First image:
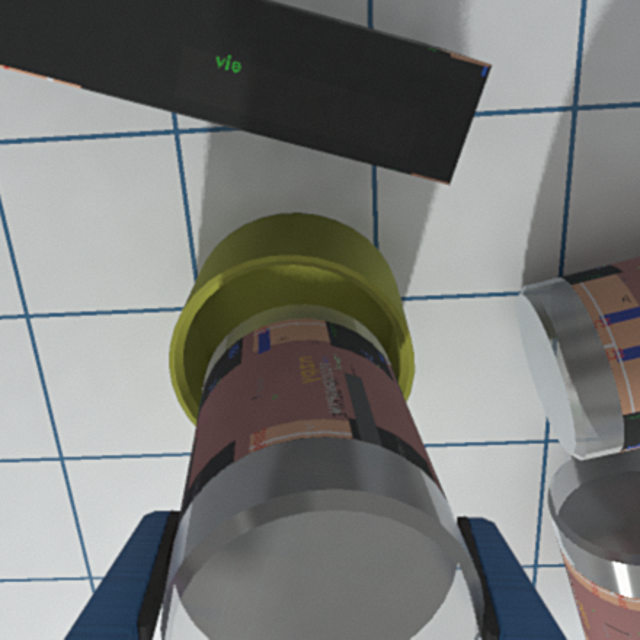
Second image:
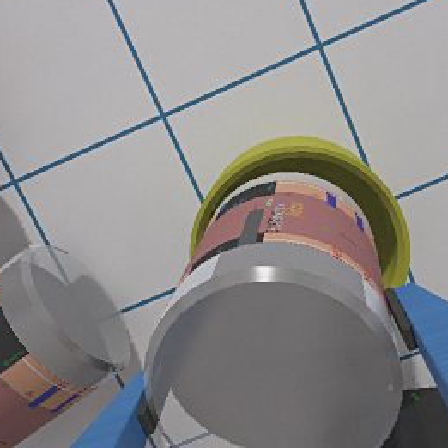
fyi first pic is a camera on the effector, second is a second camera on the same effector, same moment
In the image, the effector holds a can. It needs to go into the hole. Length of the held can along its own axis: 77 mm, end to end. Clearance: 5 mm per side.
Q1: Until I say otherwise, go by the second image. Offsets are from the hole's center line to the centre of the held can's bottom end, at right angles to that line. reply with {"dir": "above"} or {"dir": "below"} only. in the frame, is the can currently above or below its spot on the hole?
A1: {"dir": "above"}

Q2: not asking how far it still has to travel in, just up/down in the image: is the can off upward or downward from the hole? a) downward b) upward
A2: b

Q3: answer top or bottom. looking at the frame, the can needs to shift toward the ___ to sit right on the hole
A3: bottom

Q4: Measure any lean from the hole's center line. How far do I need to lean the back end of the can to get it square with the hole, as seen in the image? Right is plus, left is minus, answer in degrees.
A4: 3°

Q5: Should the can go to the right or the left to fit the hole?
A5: It should go to the right.

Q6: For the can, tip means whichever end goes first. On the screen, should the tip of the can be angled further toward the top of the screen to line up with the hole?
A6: No
